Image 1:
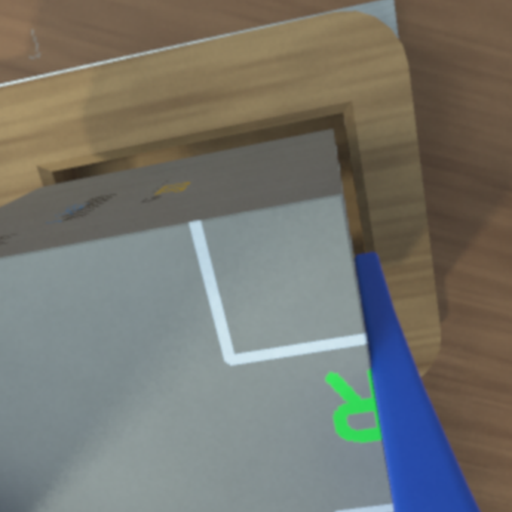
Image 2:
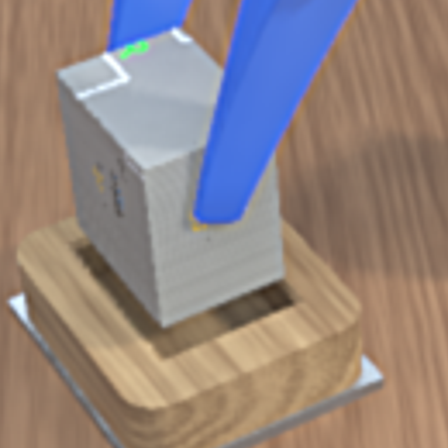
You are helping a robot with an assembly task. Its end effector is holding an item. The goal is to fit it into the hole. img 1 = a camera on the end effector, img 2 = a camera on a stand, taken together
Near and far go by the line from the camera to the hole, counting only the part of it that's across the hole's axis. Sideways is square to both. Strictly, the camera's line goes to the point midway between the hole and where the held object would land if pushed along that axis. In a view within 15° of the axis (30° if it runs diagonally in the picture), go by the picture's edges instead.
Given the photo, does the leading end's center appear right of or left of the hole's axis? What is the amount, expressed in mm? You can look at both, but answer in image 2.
left, 0.4 mm

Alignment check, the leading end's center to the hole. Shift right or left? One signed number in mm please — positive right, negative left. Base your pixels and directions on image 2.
0.4

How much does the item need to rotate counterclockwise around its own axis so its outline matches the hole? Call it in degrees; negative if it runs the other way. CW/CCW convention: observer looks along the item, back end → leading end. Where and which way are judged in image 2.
0.0

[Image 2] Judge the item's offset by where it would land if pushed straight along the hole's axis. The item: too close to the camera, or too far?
Too close

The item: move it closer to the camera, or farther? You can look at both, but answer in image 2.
Farther

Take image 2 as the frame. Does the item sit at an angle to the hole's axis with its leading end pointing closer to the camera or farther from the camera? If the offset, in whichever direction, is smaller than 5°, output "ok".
ok

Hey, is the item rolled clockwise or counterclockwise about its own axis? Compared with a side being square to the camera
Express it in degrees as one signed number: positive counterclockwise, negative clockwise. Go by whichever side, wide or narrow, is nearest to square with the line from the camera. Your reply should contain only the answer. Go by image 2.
23.7
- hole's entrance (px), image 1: (218,252)
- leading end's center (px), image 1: (208,262)
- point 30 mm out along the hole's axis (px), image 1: (193,300)
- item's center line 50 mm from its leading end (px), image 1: (150,371)
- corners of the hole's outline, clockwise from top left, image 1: (48,172), (343,113), (377,326), (112,368)
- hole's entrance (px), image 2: (182,271)
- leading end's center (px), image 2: (179,251)
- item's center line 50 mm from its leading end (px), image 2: (165,125)
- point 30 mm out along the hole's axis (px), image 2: (174,198)
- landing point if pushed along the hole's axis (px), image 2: (181,273)
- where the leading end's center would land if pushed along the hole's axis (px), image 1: (215,249)

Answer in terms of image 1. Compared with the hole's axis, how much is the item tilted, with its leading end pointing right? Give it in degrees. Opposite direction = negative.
0.0
